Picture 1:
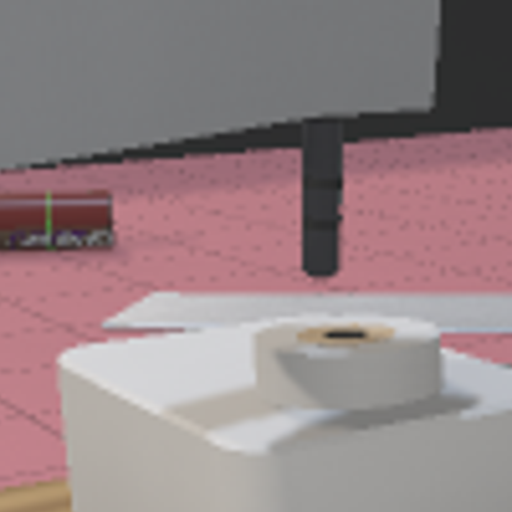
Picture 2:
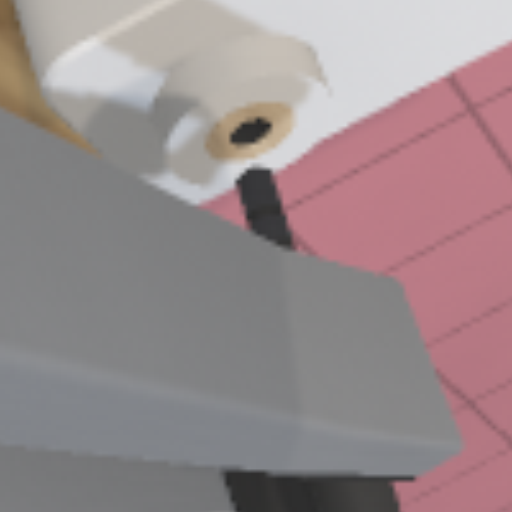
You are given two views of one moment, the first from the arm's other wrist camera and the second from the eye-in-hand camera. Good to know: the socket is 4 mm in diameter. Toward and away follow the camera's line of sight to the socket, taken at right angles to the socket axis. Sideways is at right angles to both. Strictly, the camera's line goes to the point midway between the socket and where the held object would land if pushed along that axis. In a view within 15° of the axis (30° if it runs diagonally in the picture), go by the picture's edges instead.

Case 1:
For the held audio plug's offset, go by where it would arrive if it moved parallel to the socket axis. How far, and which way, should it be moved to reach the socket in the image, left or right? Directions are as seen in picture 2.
1.2 mm right

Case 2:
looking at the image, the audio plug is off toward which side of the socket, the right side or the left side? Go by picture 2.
the left side

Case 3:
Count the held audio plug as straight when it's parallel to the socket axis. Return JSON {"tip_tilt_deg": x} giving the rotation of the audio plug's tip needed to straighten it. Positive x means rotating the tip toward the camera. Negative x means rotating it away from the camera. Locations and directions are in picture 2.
{"tip_tilt_deg": -3}

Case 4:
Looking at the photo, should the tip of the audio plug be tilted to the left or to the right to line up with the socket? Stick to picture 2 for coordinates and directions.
To the left.

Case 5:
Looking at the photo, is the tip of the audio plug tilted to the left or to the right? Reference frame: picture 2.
To the right.

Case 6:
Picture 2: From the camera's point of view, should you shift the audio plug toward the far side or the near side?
The far side

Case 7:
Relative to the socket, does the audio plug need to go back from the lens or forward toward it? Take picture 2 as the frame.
Back from the lens, 2.3 mm.

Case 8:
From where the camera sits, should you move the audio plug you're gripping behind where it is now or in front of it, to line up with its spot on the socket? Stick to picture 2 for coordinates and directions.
Behind
